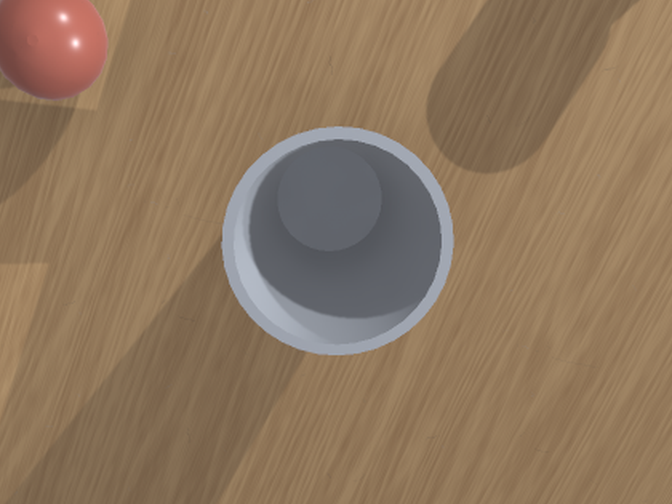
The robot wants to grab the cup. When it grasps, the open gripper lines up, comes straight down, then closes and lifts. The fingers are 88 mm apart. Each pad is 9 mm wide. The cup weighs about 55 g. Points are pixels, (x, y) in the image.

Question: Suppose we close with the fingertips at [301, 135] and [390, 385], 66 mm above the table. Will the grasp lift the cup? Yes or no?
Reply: No
